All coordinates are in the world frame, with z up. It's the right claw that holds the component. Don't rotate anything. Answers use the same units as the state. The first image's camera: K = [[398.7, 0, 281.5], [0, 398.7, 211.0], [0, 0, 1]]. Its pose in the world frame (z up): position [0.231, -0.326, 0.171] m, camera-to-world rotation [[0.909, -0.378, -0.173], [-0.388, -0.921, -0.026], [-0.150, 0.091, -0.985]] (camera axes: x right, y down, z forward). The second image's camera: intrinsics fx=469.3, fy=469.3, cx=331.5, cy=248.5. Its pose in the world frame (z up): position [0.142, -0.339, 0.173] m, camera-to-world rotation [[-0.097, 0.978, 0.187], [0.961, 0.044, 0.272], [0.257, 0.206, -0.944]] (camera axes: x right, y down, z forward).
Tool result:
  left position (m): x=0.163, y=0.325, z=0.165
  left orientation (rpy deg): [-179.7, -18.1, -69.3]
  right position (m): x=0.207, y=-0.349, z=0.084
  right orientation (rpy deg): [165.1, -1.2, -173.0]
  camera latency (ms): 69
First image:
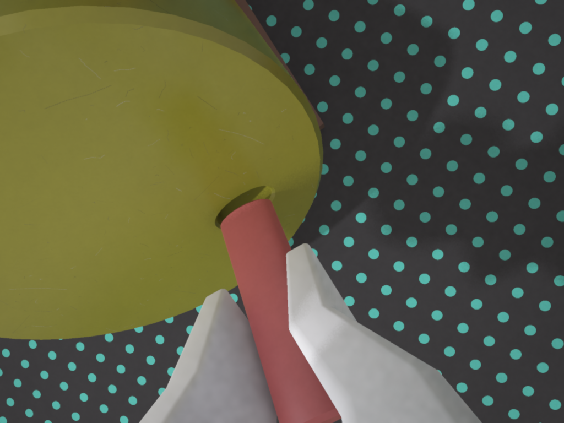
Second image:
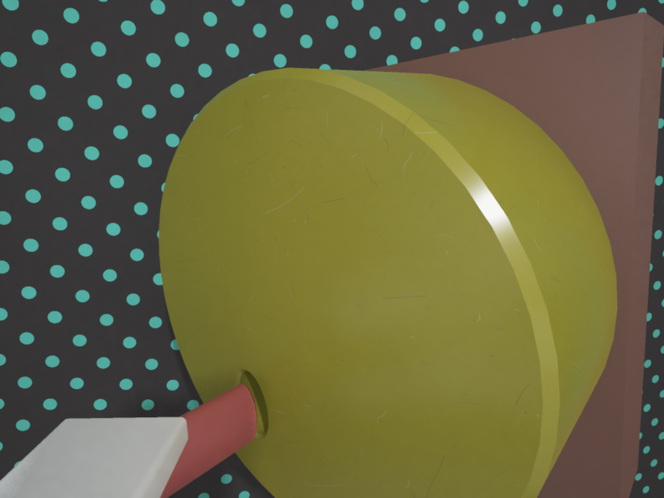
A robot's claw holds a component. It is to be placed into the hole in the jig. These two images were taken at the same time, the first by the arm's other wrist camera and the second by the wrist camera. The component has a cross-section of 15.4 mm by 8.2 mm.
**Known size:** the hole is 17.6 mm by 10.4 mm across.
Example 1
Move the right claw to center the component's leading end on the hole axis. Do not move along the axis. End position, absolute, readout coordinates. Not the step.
x=0.207, y=-0.350, z=0.083

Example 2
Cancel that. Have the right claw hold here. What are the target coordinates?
x=0.207, y=-0.349, z=0.084
